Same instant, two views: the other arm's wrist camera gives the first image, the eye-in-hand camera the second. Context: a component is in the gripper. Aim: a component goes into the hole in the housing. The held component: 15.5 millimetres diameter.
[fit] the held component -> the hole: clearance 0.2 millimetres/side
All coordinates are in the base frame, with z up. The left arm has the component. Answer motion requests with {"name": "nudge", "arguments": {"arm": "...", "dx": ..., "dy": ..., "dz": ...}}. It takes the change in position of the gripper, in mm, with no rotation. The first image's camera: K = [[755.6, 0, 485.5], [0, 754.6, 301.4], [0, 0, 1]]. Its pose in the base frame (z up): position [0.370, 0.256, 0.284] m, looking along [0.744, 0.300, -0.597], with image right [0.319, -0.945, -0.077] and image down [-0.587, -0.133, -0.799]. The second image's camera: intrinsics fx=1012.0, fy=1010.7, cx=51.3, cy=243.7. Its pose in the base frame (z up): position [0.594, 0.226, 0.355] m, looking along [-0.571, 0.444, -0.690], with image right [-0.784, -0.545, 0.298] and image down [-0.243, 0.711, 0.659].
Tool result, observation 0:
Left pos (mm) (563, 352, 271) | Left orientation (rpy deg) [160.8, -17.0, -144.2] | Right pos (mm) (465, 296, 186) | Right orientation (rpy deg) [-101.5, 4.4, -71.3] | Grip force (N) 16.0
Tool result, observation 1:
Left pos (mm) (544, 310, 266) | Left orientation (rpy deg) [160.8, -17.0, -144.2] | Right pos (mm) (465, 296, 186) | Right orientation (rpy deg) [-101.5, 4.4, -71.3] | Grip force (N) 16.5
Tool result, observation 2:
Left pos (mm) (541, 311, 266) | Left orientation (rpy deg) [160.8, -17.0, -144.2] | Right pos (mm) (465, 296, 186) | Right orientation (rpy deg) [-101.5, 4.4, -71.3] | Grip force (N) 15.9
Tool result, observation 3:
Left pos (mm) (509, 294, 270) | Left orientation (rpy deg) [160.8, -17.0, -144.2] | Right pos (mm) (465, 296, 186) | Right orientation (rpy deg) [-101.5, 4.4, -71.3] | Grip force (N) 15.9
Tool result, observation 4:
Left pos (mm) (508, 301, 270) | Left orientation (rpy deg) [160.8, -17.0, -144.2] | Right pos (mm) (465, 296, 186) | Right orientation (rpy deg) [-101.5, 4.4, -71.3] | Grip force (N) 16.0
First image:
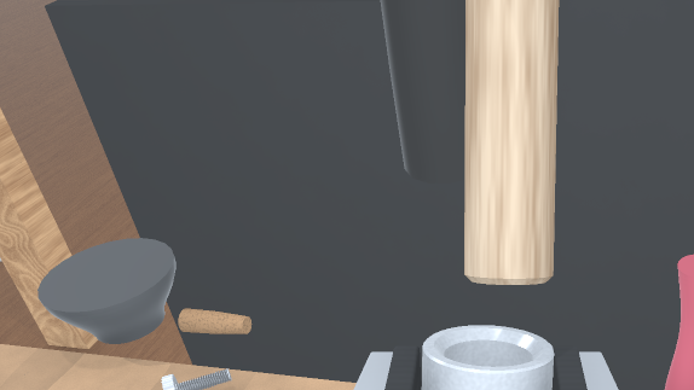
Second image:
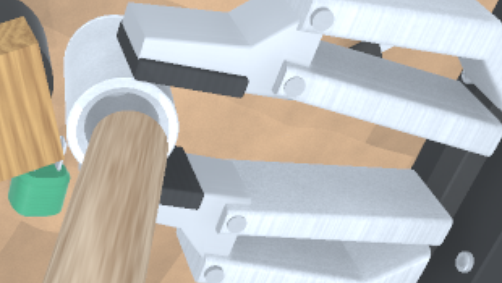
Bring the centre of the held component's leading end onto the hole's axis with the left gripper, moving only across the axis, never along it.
{"name": "nudge", "arguments": {"arm": "left", "dx": -1, "dy": 3, "dz": 0}}

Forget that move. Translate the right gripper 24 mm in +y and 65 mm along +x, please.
{"name": "nudge", "arguments": {"arm": "right", "dx": 65, "dy": 24, "dz": 0}}
